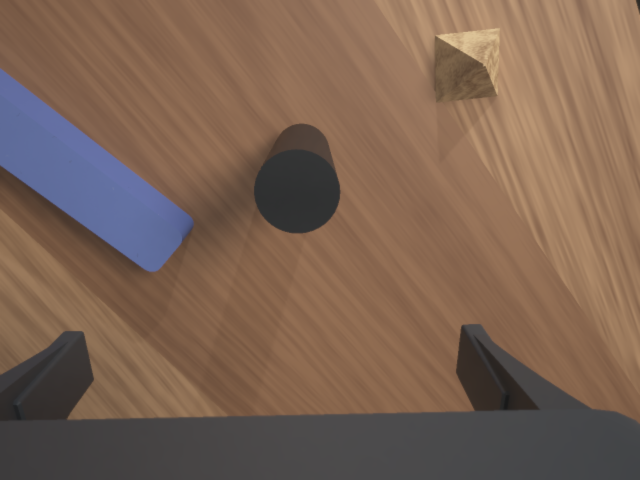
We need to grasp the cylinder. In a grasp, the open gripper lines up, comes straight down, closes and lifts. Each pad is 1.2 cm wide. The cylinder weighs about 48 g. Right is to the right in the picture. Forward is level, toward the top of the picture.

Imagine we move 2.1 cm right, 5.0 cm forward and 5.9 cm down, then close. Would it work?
No

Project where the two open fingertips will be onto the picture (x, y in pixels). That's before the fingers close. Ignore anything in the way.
(206, 129) and (478, 126)
